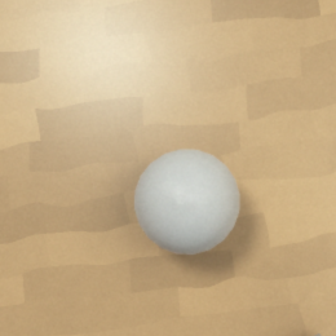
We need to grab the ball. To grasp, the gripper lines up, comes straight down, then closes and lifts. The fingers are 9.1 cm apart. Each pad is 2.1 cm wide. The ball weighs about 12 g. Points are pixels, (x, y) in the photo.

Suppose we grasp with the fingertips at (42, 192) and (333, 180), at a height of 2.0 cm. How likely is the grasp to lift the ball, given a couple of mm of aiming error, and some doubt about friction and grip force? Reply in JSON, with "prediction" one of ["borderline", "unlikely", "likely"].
{"prediction": "likely"}
